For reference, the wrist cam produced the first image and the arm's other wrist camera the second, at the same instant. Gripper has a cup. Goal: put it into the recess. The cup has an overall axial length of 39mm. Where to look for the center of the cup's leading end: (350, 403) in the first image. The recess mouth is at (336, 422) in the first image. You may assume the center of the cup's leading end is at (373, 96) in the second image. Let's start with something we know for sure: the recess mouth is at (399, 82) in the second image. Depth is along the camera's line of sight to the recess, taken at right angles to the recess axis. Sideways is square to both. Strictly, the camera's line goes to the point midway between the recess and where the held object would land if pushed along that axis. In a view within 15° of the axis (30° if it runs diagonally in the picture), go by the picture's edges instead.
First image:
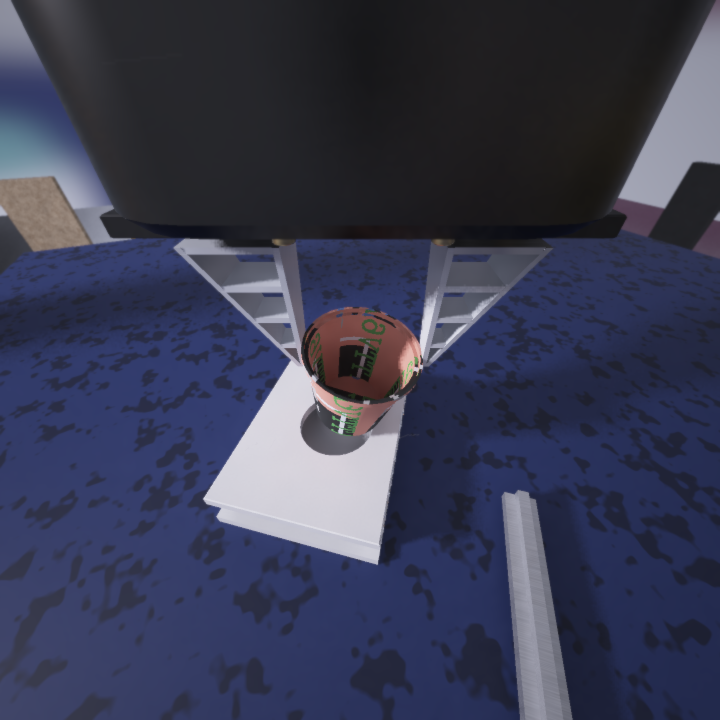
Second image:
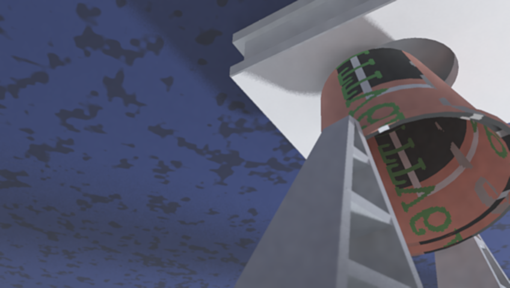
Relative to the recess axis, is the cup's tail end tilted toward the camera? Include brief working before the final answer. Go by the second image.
If it were straight, the cup would be seen about 48° from end-on
It's seen about 36° from end-on
Its tail end leans 48 - 36 = 12° toward the camera, so its leading end points away from the camera
Answer: yes
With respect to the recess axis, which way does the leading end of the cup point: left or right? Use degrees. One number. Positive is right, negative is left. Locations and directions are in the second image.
-7
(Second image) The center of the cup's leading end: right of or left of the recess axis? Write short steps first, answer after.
Leading end at (373, 96), recess at (399, 82)
Gap along the axis ≈ 5.9 mm
Pushed straight in, it lands at (370, 82)
Its miss has a component of 28.0 px left
Scale that way ≈ 3.59 px/mm
Offset = 28.0 / 3.59 = 7.8 mm
Answer: left
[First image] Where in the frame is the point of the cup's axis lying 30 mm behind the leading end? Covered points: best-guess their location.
(359, 364)
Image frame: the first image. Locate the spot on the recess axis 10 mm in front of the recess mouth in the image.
(335, 408)
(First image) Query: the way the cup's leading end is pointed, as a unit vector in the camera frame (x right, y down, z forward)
[-0.15, 0.61, 0.78]
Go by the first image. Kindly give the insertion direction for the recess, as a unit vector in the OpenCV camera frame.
[0.00, 0.76, 0.65]
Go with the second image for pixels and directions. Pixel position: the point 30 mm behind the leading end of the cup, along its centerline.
(405, 167)
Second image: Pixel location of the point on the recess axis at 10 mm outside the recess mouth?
(406, 107)
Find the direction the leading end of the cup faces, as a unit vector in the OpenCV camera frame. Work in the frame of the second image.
[-0.01, -0.63, 0.78]
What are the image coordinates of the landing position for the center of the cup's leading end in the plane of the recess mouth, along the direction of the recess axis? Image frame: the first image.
(350, 412)
